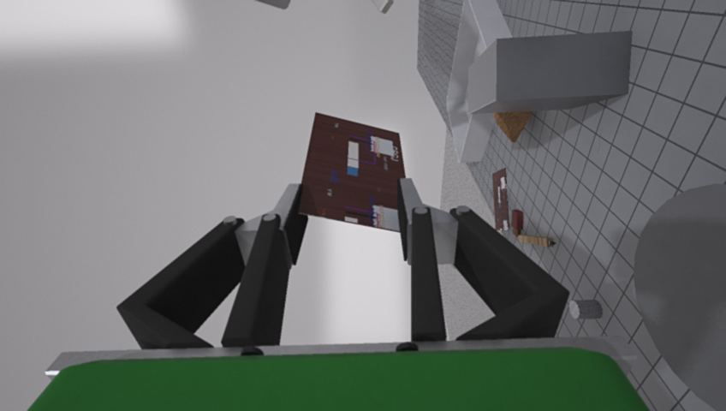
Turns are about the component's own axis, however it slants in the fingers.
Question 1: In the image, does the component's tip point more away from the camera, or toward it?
away
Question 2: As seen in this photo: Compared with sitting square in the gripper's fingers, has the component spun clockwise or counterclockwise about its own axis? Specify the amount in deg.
clockwise, 19 deg
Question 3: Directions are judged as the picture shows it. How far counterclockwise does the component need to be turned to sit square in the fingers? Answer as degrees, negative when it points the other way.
19
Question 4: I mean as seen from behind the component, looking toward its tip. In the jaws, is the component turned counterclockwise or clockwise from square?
clockwise
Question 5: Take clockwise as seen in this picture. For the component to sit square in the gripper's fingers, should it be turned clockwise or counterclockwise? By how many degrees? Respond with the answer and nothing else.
counterclockwise, 19 deg
